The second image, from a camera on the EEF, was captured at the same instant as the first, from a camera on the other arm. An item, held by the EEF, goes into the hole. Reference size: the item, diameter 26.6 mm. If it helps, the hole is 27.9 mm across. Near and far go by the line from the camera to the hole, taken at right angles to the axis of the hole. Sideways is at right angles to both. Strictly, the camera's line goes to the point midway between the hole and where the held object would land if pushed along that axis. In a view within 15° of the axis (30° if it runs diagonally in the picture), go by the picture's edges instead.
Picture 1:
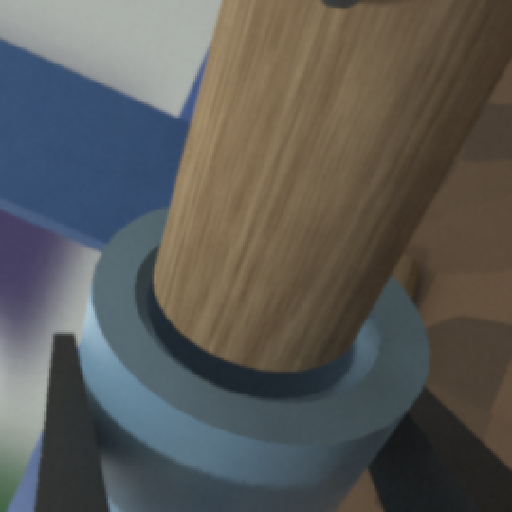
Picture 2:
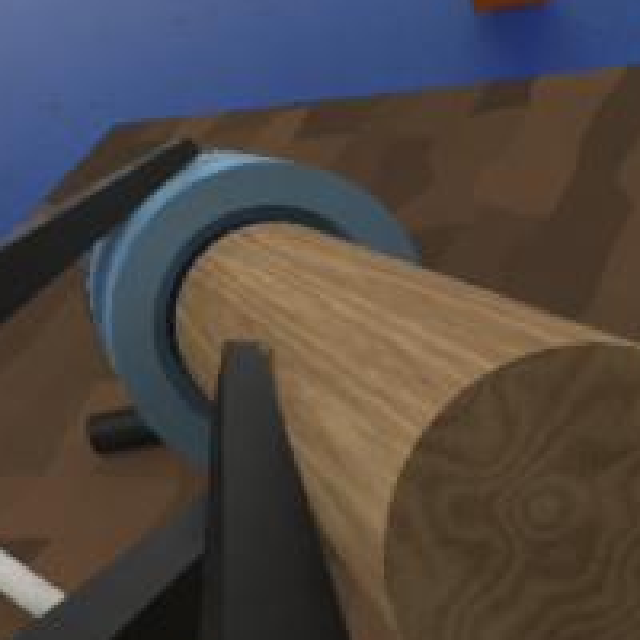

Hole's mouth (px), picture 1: (253, 304)
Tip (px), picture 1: (254, 292)
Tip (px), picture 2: (274, 320)
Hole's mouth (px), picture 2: (270, 322)
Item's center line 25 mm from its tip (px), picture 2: (322, 355)
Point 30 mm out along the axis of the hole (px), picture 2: (329, 366)
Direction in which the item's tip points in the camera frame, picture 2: [-0.02, -0.08, 1.00]
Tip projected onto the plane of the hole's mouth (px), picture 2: (270, 318)
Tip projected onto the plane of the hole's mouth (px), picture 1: (250, 302)

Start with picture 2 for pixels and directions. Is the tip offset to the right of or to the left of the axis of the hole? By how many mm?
0.0 mm
